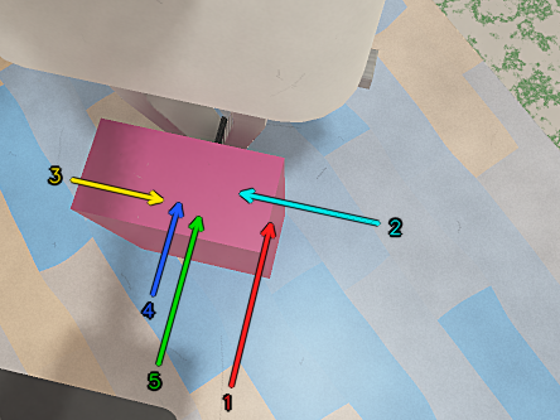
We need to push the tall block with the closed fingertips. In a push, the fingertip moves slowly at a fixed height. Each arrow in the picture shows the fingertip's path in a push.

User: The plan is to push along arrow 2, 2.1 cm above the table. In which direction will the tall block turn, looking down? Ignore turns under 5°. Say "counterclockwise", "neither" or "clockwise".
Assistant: counterclockwise
